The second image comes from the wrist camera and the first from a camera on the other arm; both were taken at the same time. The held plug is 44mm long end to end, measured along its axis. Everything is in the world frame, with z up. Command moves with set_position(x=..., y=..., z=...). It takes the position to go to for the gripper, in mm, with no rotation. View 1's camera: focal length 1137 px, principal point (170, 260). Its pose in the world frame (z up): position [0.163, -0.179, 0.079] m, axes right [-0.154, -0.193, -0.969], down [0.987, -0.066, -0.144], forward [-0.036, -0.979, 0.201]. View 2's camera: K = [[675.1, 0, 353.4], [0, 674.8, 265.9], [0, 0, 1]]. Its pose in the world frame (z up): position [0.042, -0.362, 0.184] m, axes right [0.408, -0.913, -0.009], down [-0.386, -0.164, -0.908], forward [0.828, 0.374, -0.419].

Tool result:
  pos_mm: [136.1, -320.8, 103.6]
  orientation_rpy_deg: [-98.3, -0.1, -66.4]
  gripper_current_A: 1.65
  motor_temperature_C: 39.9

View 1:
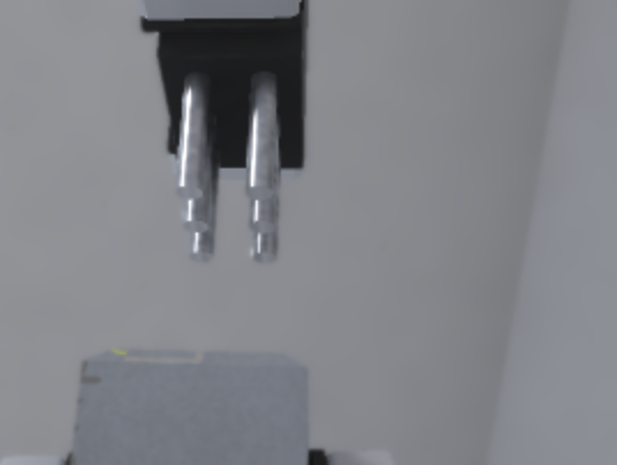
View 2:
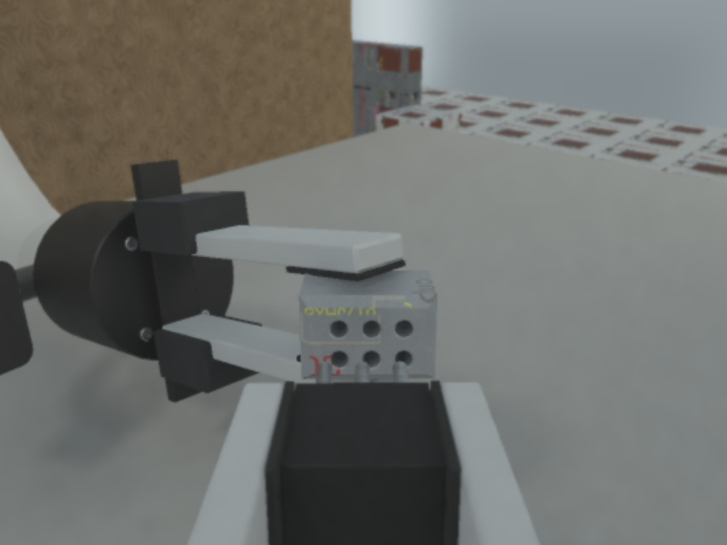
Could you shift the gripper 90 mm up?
set_position(x=136.1, y=-320.8, z=193.6)

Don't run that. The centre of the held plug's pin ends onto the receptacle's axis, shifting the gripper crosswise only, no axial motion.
set_position(x=137.1, y=-322.9, z=103.8)

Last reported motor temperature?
39.9 C
